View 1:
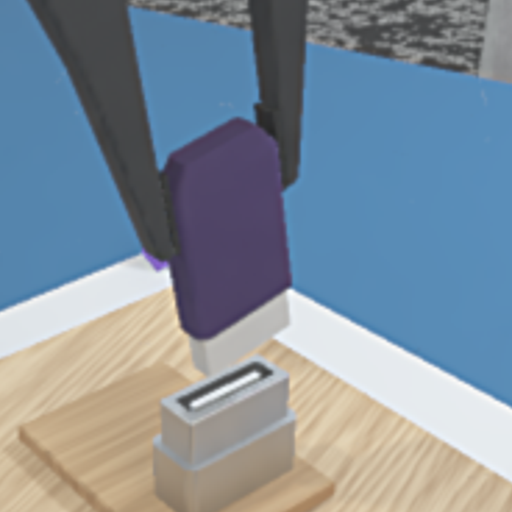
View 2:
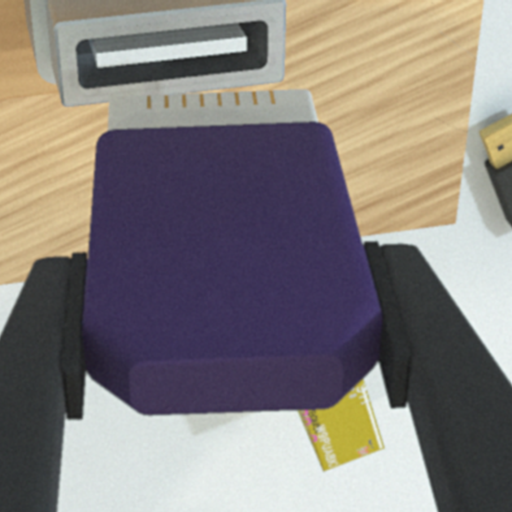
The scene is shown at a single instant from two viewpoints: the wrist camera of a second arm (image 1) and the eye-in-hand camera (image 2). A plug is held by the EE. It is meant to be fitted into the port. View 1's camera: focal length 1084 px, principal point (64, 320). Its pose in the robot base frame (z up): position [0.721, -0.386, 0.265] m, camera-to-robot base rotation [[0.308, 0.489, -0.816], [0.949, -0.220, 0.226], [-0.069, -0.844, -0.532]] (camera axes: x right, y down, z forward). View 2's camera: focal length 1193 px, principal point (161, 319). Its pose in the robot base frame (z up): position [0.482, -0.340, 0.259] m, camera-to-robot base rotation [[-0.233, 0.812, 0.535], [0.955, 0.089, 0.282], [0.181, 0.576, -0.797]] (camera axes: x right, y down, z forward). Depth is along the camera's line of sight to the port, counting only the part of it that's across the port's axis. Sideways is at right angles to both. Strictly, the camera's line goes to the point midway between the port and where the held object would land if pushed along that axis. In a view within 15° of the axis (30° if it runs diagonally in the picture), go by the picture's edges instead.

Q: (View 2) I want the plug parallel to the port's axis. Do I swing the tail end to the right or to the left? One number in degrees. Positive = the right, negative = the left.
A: 9

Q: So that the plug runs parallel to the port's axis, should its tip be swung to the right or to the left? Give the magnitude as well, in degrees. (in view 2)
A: Left, 9°

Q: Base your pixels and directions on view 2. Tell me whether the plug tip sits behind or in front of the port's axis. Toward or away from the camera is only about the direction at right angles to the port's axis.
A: Behind

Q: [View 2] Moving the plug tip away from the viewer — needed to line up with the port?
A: No
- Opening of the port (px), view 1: (225, 386)
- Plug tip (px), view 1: (242, 345)
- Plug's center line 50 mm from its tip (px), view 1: (213, 151)
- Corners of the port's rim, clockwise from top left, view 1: (173, 400), (256, 360), (276, 373), (192, 414)
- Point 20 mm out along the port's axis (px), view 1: (226, 312)
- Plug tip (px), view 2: (210, 115)
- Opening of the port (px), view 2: (173, 54)
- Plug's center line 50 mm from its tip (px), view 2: (234, 368)
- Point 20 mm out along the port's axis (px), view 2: (206, 123)
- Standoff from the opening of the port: 12.0 mm
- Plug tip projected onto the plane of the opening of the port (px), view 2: (190, 74)
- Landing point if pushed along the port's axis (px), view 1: (241, 389)

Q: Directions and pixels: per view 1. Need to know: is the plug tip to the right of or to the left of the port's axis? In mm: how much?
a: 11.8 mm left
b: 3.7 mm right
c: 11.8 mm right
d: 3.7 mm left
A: b

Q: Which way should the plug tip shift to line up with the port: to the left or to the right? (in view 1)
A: Left

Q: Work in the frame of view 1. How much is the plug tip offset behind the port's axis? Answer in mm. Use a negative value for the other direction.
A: -0.8
